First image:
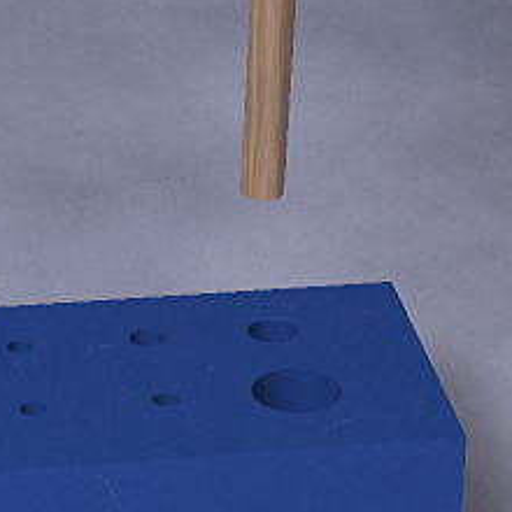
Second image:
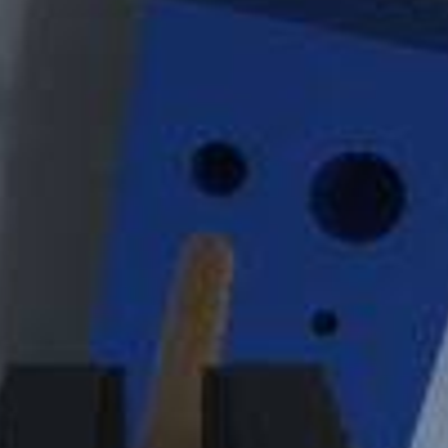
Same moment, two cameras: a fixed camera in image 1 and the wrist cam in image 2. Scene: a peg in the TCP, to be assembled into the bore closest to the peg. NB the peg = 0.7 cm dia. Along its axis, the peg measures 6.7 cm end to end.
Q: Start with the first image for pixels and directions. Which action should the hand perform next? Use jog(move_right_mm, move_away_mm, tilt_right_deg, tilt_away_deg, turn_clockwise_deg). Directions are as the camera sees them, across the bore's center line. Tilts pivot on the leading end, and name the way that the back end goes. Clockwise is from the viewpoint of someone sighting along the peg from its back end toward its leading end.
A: jog(2.3, 1.8, -2, 1, 0)
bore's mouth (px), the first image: [273, 329]
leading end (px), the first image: [261, 191]
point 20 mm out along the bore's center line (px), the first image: [275, 219]
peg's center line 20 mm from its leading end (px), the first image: [268, 75]
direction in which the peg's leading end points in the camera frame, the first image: [-0.06, 0.86, 0.51]
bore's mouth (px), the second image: [218, 169]
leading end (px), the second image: [206, 256]
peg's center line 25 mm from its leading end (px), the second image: [192, 336]
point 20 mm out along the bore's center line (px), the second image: [204, 220]
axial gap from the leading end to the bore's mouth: 25.8 mm
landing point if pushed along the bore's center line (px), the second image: [224, 187]
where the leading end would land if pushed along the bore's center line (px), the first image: [259, 334]
